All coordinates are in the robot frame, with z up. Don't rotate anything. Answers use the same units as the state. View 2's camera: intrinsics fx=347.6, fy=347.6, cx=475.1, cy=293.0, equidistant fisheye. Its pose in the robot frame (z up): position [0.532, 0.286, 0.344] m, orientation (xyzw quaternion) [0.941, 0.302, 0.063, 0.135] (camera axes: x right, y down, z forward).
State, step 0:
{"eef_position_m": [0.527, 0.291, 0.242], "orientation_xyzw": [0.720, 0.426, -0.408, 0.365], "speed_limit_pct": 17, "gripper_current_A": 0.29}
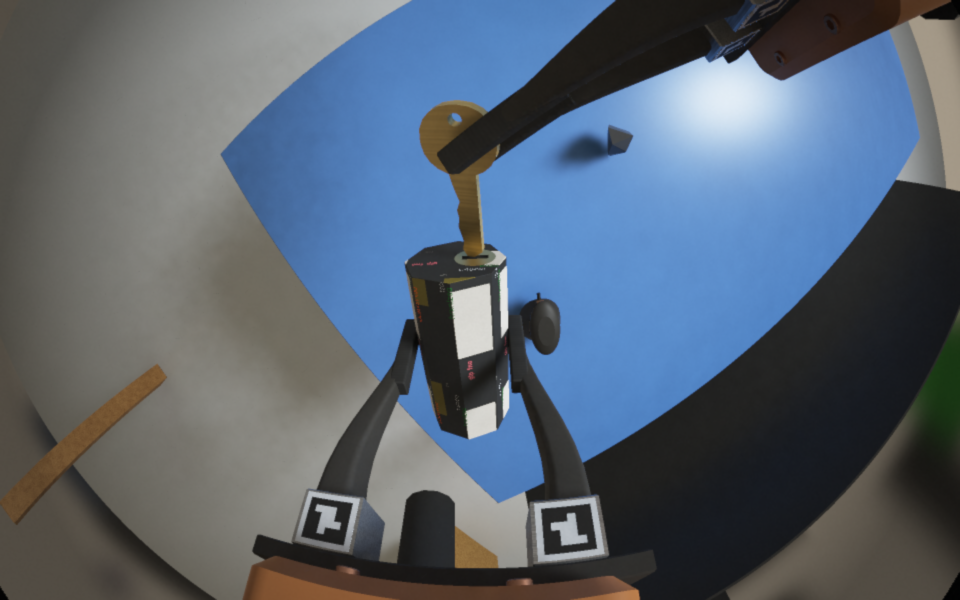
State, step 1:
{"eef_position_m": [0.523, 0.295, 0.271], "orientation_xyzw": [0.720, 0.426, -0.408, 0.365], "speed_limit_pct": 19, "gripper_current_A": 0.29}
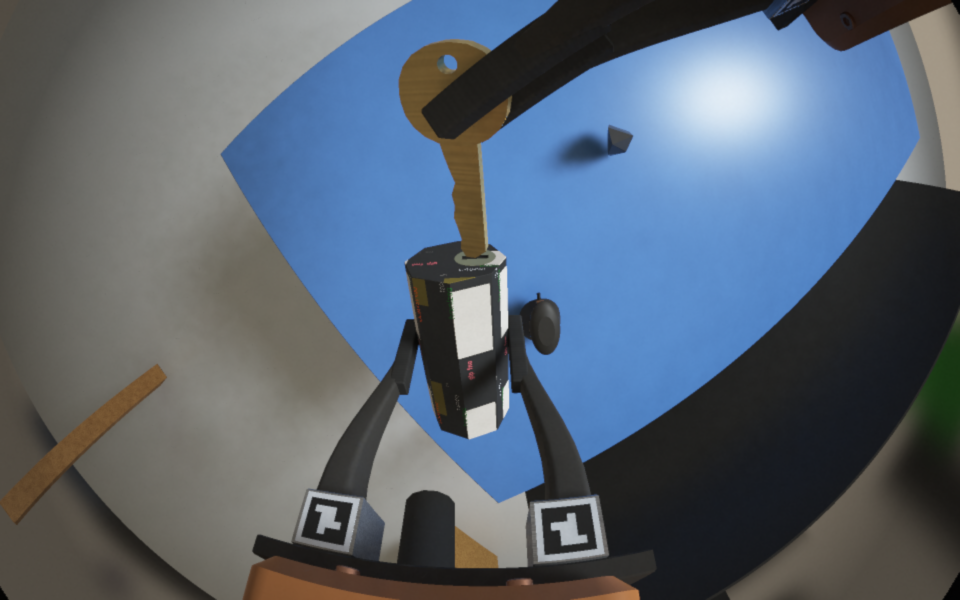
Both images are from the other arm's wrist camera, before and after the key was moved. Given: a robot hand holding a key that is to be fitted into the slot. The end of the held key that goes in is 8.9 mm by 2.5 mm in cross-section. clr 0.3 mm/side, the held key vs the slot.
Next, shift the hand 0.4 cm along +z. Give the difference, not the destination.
[0.000, 0.000, 0.004]
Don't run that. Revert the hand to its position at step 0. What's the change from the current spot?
[0.004, -0.004, -0.029]
